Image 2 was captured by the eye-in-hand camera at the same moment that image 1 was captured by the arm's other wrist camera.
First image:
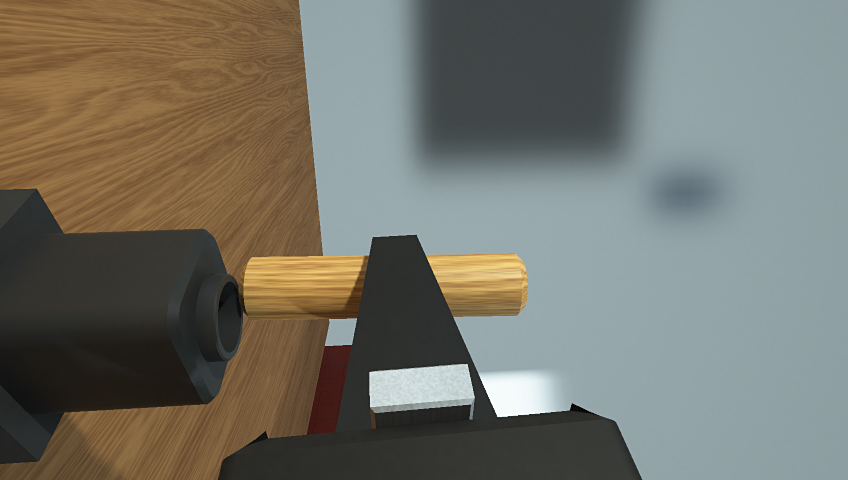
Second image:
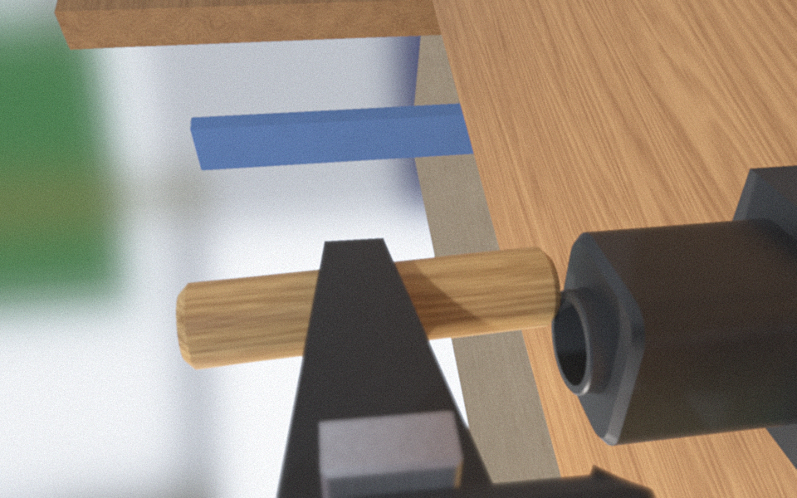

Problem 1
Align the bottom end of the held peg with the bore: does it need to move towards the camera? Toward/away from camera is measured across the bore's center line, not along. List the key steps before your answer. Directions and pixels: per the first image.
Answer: The first image: tip at (246, 288), bore at (230, 316)
The second image: tip at (548, 285), bore at (569, 342)
Let g be the gap along the axis, d the offset away from the first image's camera, and s the offset downward in the first image
s ≈ -7.1 mm
In the first image it looks 4.1 mm out along the axis: 0.95 g + 0.31 d + 0.01 s = 4.1
In the second image it looks -12.5 mm across the axis (down is positive): -1.0 d + 0.02 s = -12.5
Solving: g = 0.4 mm, d = 12.4 mm
Answer: yes
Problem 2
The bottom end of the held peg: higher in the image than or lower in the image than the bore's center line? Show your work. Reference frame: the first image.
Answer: Tip at (246, 288), bore at (230, 316)
Gap along the axis ≈ 0.4 mm
Pushed straight in, it lands at (245, 288)
Its miss has a component of 27.4 px up in the image
Scale that way ≈ 3.85 px/mm
Offset = 27.4 / 3.85 = 7.1 mm
Answer: higher
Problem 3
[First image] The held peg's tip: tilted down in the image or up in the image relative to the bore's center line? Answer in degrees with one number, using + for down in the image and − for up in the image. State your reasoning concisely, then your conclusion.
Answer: Tip at (246, 288)
50 mm back along its center line: (428, 285)
If it were straight, that would be at (428, 280)
The difference has a component of 5.2 px down in the image
At about 3.58 px/mm, that's 5.2 / 3.58 = 1.5 mm
Its rear end leans asin(1.5 / 50) = 2° that way, so its tip points up in the image
Answer: -2
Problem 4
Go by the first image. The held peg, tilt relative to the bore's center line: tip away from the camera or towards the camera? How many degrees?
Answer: 2° away
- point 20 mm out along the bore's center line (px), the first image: (311, 312)
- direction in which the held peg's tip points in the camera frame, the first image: [-1.00, 0.01, -0.04]
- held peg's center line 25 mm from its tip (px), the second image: (434, 298)
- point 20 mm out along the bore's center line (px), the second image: (472, 351)
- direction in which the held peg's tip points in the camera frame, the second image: [0.98, -0.10, 0.15]
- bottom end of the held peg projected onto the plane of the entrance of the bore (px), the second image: (550, 285)
